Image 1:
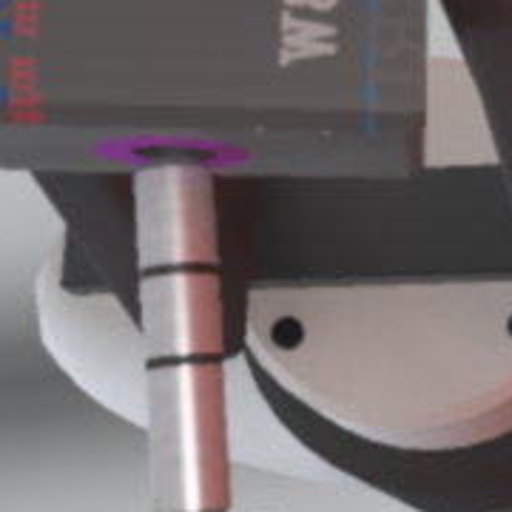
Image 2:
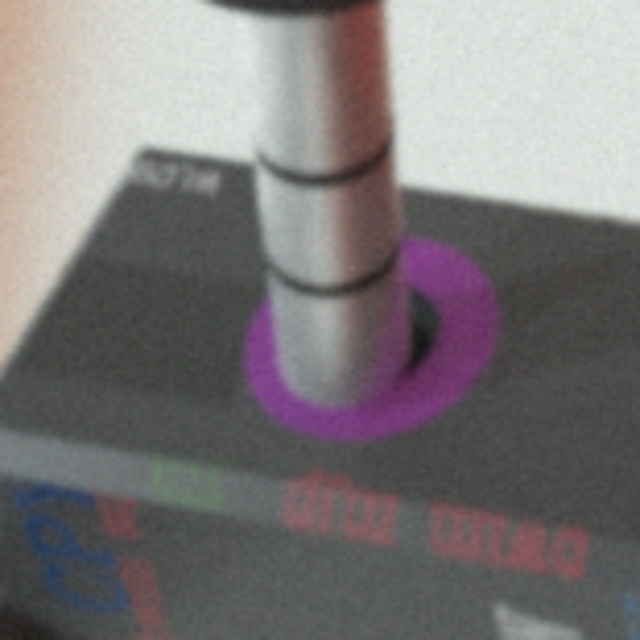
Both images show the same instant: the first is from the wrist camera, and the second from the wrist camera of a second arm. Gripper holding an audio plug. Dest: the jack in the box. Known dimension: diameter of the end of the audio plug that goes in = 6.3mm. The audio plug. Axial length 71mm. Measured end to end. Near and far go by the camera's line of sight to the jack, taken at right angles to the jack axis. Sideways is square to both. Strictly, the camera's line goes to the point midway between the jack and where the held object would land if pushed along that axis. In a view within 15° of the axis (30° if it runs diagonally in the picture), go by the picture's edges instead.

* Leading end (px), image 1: (172, 163)
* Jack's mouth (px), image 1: (173, 153)
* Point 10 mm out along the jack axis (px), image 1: (168, 272)
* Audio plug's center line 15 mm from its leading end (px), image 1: (183, 339)
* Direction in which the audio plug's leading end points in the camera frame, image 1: [-0.10, -0.98, 0.17]
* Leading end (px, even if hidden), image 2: (345, 365)
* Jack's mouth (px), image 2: (372, 334)
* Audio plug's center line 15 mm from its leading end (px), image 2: (327, 158)
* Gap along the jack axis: 0 mm
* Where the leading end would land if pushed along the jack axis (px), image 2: (346, 370)
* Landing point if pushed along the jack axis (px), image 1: (173, 158)
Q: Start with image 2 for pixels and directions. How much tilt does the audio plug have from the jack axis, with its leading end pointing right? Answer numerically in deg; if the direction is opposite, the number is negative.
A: -5
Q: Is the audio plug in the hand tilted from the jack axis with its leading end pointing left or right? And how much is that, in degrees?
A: 5° left
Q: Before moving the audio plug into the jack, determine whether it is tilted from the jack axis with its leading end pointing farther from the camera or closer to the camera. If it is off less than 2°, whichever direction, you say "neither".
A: Farther
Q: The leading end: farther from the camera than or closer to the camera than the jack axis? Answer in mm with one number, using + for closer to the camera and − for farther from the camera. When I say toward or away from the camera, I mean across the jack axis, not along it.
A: 2
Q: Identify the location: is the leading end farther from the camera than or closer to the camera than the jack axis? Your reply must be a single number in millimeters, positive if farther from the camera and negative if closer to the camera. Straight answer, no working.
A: -2
